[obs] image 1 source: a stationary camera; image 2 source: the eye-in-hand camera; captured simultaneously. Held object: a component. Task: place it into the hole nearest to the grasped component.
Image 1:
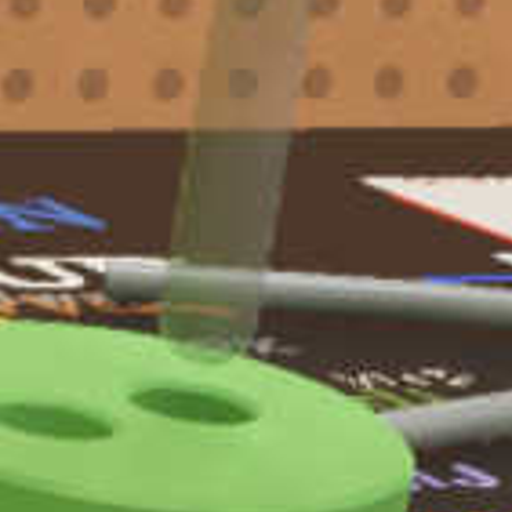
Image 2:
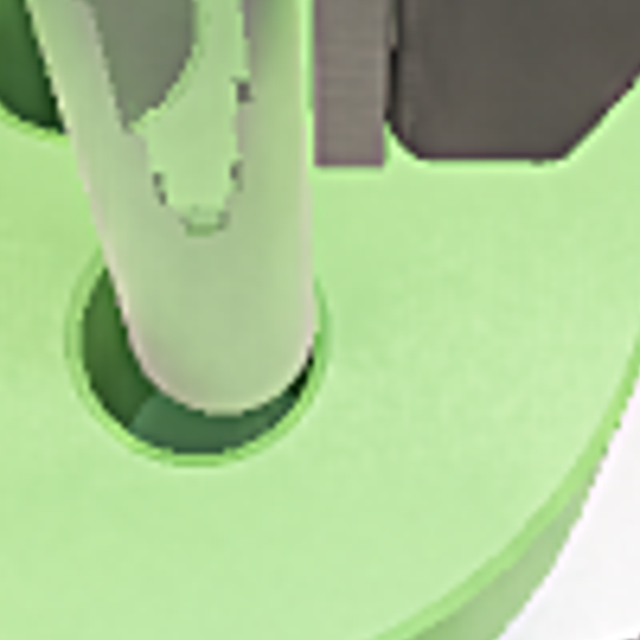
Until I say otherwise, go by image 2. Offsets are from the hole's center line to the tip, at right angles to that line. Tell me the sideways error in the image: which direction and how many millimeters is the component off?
Right, 2 mm
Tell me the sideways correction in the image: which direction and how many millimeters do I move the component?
Left, 2 mm
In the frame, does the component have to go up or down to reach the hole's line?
It has to go up in the frame.
